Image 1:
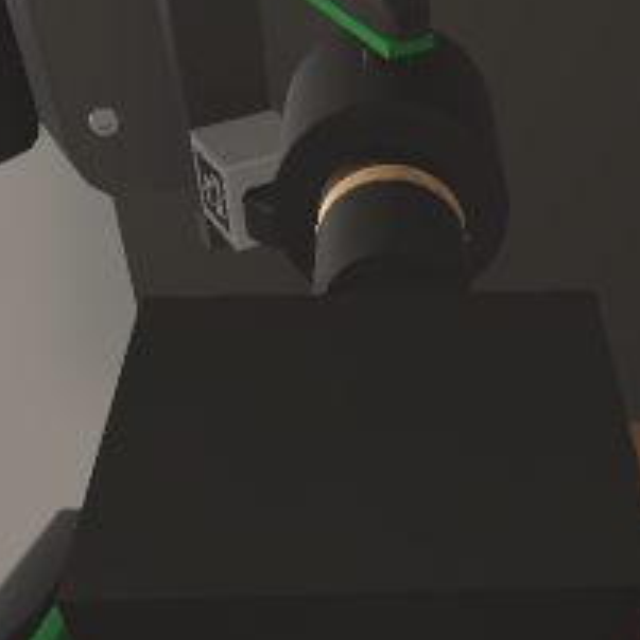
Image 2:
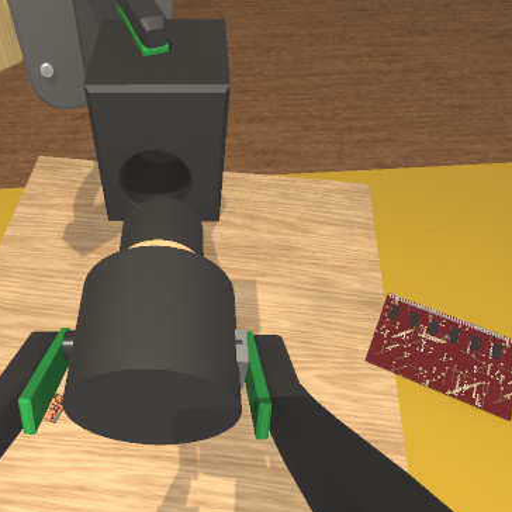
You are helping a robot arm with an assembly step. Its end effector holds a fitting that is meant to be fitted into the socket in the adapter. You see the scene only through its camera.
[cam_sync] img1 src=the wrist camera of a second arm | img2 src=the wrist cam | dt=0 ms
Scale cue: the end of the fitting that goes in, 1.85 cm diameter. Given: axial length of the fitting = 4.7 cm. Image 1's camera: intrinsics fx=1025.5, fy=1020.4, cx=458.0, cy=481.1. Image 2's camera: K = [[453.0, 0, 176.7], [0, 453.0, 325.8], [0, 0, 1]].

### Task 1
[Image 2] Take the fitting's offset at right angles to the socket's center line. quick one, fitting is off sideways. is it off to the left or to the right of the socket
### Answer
to the right
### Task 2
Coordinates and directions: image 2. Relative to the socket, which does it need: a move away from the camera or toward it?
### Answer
away
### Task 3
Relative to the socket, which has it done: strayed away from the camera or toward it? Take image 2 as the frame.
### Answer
toward
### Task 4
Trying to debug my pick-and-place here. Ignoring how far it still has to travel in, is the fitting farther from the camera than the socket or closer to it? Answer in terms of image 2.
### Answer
Closer
